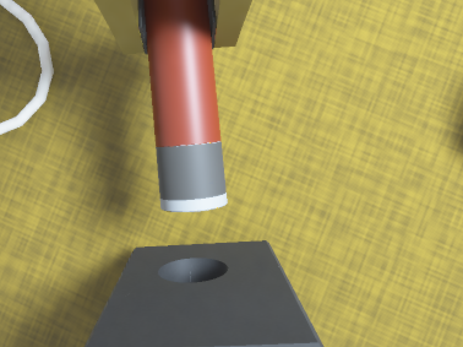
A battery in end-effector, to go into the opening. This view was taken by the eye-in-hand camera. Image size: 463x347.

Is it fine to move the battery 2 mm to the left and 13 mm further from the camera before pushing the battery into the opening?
No. Tilt the battery's rear end 2° nearer to the camera, pivoting on its tip. Then make that move, and push it straight in.

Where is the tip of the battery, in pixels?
(194, 206)

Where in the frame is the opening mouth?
(192, 269)

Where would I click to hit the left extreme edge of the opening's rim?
(158, 271)

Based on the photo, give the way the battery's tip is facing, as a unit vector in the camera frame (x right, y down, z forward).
[0.09, 0.99, -0.10]

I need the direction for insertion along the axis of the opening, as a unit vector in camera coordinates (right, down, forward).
[0.07, 1.00, -0.06]

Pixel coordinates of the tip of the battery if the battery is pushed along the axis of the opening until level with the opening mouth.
(199, 286)

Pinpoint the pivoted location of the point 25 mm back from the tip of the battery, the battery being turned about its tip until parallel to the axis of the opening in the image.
(187, 115)
